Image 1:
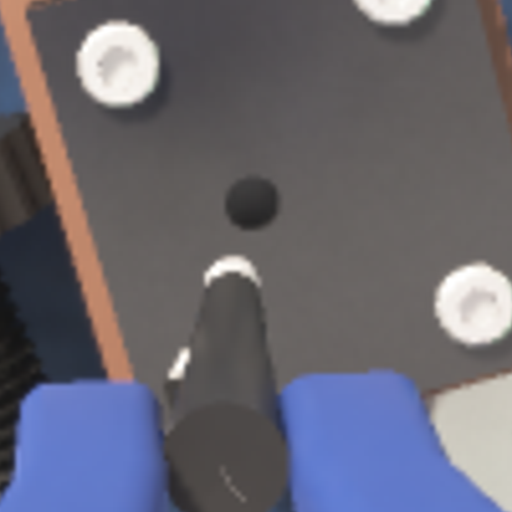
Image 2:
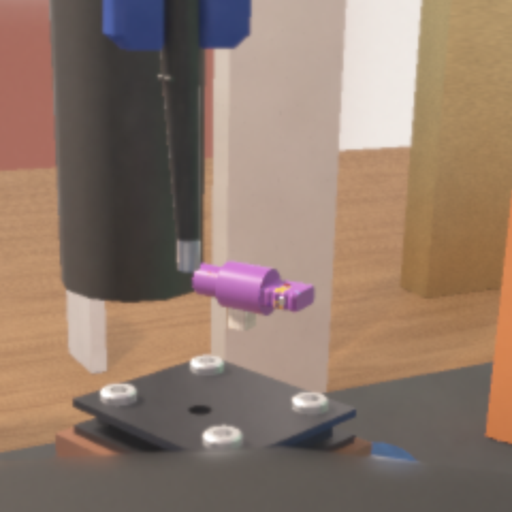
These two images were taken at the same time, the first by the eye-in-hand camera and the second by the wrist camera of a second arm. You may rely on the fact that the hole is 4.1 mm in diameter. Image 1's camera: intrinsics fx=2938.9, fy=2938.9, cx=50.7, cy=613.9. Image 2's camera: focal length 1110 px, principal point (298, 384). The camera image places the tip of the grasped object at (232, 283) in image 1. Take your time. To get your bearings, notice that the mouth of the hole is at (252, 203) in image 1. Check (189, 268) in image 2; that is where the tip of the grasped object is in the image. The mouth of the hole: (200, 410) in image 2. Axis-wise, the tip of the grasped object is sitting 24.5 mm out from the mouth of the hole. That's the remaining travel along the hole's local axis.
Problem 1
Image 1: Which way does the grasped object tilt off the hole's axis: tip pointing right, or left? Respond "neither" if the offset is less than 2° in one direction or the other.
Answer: right
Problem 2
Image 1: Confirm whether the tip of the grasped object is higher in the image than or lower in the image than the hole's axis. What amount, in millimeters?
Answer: lower, 1.0 mm
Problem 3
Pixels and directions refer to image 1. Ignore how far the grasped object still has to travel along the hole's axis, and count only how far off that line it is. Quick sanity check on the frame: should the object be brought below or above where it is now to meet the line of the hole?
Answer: Above
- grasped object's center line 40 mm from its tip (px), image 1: (225, 438)
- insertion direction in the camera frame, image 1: [0.02, -0.31, 0.95]
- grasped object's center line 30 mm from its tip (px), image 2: (180, 68)
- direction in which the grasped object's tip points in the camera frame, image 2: [0.00, 0.92, 0.39]
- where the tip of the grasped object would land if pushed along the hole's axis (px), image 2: (189, 414)
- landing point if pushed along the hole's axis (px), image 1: (218, 216)
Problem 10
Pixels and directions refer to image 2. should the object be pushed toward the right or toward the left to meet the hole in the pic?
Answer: toward the right
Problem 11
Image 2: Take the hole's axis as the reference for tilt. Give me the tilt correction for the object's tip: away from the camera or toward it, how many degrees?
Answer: Toward the camera, 2°
